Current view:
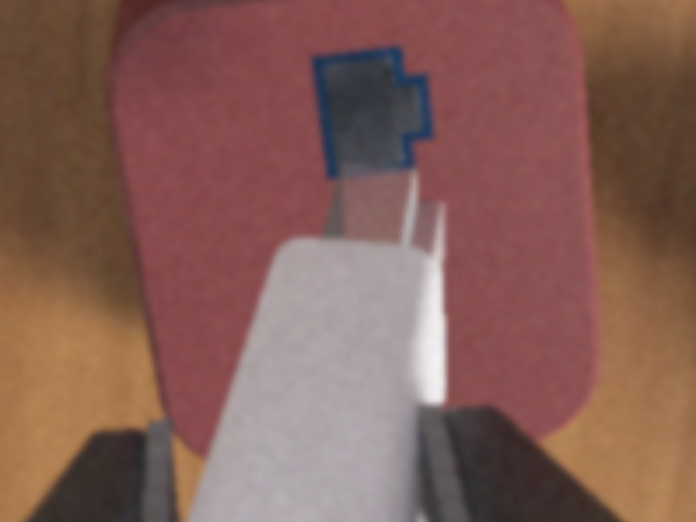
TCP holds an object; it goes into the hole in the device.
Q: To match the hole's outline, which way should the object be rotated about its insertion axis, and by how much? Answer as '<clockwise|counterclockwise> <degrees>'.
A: counterclockwise 4
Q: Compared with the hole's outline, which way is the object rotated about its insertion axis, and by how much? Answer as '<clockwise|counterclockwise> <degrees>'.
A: clockwise 4
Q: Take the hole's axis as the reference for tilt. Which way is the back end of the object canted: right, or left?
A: It's canted left.
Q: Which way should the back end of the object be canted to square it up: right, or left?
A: It should be canted right.
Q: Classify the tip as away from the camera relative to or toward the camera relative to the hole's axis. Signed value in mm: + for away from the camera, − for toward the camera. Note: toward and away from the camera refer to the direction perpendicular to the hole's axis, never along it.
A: +3.2
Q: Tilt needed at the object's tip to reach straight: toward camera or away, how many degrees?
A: Toward, 3°
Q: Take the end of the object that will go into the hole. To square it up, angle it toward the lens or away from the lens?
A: Toward the lens
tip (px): [380, 222]
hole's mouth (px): [363, 114]
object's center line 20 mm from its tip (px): [351, 359]
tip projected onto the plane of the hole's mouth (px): [365, 142]
